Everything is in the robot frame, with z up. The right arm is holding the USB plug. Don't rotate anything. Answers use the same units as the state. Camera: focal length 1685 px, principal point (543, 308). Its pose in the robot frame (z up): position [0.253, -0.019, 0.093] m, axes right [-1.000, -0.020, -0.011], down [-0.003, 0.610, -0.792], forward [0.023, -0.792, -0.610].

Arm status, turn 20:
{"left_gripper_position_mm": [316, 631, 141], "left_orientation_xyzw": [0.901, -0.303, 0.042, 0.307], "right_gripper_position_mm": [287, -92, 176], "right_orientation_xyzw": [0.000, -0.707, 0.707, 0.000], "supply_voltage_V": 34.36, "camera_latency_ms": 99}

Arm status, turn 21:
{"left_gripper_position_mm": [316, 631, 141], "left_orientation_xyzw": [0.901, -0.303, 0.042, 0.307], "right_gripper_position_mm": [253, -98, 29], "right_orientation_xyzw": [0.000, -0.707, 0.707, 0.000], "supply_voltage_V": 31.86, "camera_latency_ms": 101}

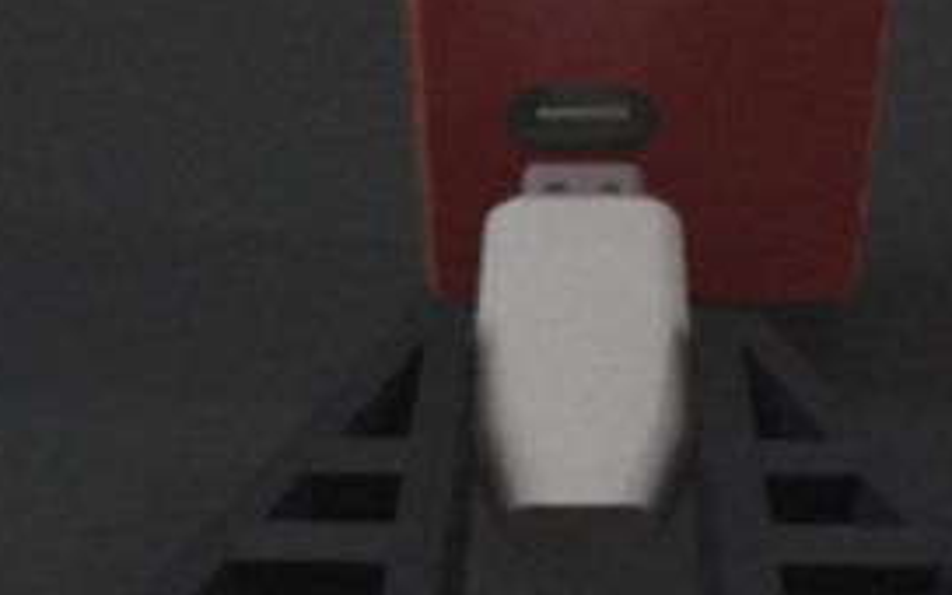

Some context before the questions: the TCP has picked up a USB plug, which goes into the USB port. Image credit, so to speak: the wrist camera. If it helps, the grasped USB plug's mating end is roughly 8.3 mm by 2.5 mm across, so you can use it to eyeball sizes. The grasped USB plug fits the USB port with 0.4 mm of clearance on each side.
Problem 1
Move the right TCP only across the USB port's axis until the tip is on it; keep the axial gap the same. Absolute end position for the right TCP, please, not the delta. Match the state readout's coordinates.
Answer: [253, -98, 29]
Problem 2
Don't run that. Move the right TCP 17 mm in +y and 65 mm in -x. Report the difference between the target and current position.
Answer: [-65, 17, 0]
